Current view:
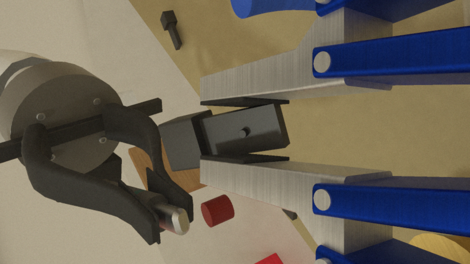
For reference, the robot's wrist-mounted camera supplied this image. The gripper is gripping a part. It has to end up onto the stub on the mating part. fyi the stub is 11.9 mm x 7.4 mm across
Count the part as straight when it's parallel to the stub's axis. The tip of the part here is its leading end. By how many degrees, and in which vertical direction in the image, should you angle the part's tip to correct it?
14° up
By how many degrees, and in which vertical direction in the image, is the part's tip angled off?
14° down
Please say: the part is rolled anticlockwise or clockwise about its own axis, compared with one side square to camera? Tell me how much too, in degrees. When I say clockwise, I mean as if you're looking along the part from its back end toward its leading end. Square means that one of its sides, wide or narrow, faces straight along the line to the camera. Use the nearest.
anticlockwise, 11°
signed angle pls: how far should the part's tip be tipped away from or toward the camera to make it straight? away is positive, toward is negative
+17°
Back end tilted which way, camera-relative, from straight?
Away from the camera.
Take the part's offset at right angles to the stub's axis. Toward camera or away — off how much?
17.6 mm toward the camera.
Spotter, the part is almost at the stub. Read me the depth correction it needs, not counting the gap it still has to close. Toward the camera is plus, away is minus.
-17.6 mm
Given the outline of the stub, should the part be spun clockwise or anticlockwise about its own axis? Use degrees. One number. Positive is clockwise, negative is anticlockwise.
0
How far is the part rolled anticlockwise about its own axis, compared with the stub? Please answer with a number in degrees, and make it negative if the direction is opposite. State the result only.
0
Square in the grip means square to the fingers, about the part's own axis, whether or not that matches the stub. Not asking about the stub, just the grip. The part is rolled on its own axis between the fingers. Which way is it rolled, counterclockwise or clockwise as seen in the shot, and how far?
Counterclockwise, 16°
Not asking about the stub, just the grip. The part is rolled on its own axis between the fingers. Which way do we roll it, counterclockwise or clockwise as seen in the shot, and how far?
Clockwise, 16°
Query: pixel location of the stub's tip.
(183, 222)
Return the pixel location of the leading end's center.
(175, 143)
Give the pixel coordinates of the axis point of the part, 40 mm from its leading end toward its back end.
(269, 126)
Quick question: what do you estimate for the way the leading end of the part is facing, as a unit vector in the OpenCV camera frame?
[-0.84, 0.16, 0.51]
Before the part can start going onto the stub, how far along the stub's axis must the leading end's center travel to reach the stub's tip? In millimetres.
9.3 mm
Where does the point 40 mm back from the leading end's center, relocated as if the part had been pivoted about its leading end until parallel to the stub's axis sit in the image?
(243, 146)
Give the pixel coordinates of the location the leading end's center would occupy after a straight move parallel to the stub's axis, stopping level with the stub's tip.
(163, 143)
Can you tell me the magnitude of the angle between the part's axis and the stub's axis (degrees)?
22°
